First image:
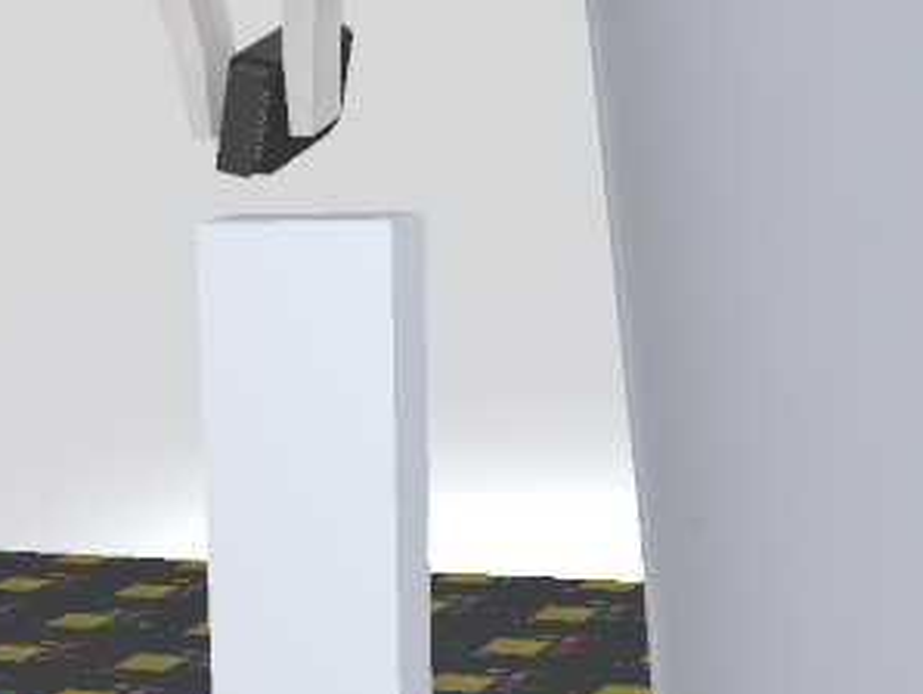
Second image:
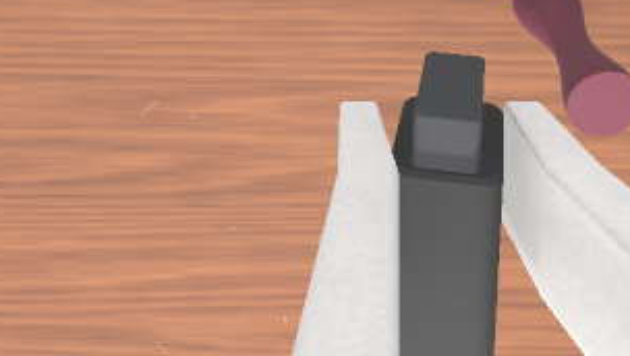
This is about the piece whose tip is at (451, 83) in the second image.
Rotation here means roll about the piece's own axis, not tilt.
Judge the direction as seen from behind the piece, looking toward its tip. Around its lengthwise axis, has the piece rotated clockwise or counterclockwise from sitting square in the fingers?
Counterclockwise

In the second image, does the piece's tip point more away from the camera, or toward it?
Toward

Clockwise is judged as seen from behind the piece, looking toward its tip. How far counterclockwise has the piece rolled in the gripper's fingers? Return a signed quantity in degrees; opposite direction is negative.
15

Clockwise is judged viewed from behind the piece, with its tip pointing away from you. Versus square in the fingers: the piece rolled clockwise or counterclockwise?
Counterclockwise
